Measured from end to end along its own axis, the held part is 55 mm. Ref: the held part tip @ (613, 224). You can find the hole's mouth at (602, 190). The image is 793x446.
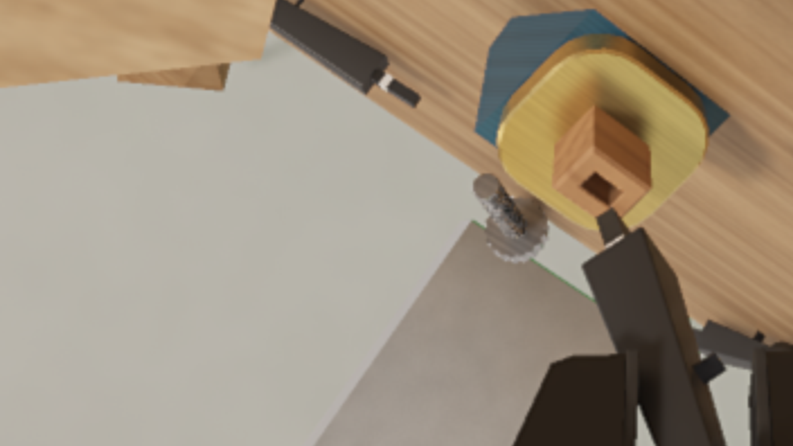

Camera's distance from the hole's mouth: 15.8 cm
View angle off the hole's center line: 31°
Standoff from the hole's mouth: 11.8 mm
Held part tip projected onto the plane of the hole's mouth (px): (613, 158)
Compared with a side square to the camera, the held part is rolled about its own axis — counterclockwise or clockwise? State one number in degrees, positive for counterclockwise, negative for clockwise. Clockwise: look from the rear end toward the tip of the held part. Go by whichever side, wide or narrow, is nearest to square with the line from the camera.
+13
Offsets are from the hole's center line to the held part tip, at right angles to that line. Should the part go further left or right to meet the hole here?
left
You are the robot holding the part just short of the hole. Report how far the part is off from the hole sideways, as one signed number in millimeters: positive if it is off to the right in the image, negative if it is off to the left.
+1.1 mm
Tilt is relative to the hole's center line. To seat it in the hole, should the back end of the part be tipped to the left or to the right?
left
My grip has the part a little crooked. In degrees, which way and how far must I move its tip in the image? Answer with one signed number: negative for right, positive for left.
-10°
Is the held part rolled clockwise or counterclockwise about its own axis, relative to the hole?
Clockwise
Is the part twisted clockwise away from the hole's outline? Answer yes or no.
Yes
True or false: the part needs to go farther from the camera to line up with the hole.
True
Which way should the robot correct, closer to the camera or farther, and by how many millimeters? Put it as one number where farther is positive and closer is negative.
+3.5 mm
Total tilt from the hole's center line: 10°
